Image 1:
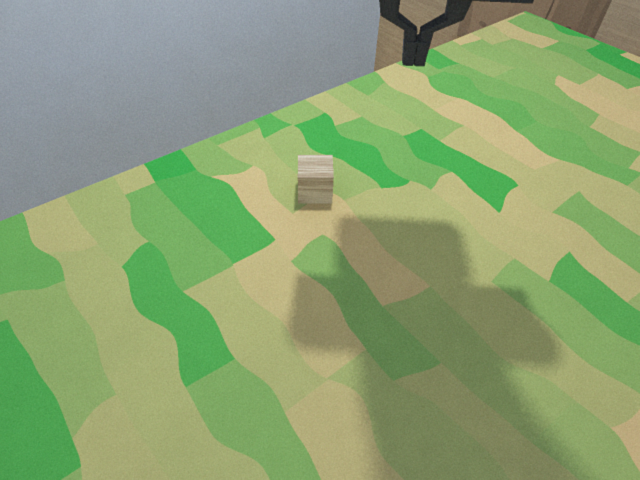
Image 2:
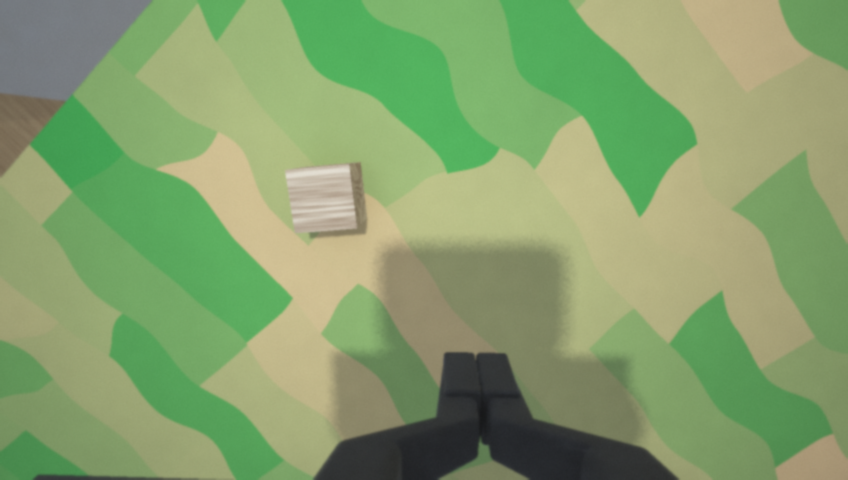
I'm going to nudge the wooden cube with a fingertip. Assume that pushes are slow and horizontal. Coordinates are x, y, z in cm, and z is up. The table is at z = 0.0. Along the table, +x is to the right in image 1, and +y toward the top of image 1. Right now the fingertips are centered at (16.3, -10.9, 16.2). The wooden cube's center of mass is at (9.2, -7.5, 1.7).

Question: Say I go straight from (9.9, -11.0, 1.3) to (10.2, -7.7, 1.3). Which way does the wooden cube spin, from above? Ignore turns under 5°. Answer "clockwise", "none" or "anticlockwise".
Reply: anticlockwise
